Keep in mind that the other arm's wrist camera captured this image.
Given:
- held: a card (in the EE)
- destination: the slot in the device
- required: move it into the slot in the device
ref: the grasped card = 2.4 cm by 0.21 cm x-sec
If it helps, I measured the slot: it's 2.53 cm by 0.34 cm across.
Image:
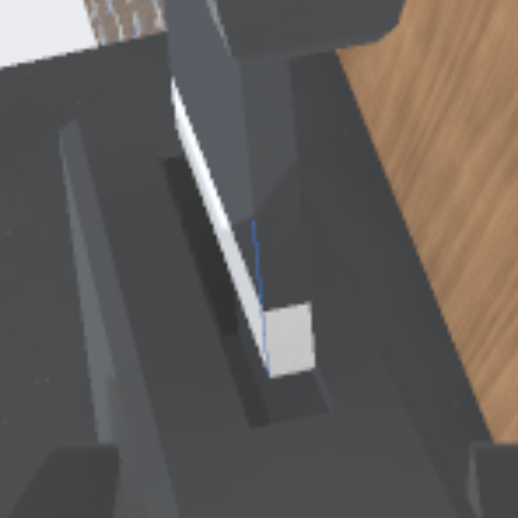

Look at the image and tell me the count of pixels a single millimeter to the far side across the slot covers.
10.8

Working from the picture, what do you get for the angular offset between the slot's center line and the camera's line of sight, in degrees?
58 degrees

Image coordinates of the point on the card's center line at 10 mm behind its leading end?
(220, 58)

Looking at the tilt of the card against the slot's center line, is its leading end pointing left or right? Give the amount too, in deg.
0 degrees

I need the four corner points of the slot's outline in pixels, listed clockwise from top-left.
(162, 155), (220, 144), (329, 407), (254, 424)

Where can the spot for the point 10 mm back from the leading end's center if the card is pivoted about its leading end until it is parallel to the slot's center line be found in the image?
(220, 58)

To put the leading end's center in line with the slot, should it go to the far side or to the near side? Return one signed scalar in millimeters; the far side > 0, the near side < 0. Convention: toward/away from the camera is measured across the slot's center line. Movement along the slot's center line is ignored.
0.6

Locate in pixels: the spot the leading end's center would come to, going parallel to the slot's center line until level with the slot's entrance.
(241, 271)

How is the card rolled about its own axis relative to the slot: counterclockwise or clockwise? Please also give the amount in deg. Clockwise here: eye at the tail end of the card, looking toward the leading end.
0 degrees

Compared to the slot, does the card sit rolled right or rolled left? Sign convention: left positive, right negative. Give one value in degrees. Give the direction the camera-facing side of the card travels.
0

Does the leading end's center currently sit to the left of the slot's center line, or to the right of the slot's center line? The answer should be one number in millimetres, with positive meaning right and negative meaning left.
0.3

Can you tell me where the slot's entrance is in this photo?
(235, 265)

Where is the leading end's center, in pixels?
(237, 236)
